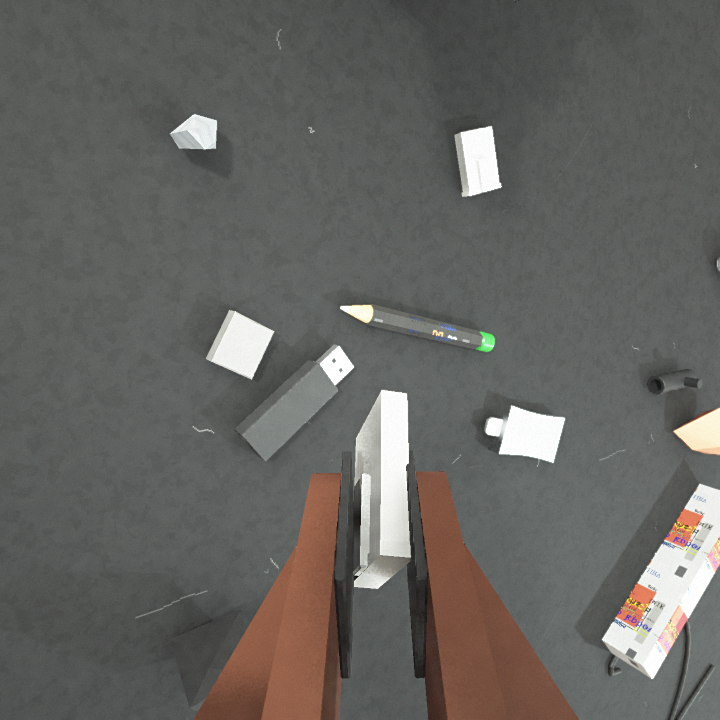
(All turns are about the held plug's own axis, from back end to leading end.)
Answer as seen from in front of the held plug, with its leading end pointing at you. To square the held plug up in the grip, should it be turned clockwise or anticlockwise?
clockwise
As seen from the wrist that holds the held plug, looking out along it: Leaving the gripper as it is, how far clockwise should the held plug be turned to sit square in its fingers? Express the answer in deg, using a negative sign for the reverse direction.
-15
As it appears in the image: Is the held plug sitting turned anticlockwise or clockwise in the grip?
clockwise
